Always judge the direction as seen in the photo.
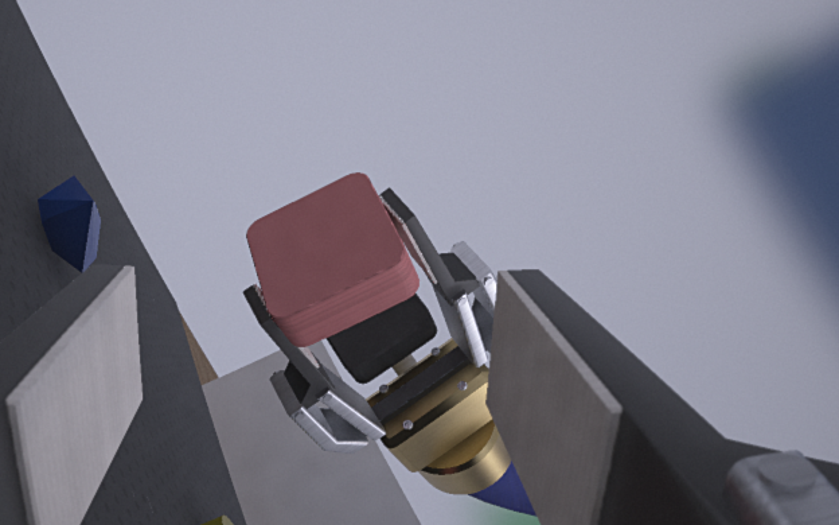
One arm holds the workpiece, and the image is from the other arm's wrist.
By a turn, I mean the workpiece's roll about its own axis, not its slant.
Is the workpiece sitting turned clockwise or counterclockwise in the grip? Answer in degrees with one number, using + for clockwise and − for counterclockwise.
+9.6
